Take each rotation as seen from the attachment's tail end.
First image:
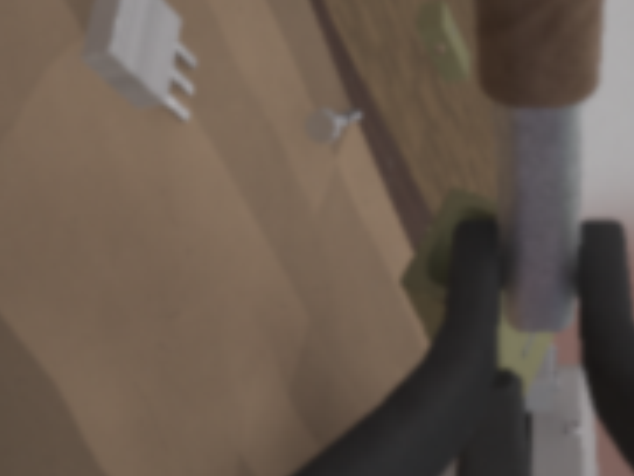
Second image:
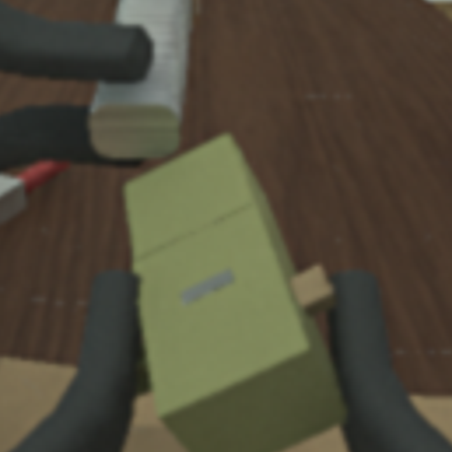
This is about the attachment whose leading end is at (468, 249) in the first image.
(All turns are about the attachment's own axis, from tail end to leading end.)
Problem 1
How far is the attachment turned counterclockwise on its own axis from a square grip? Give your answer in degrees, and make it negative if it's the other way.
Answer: 25
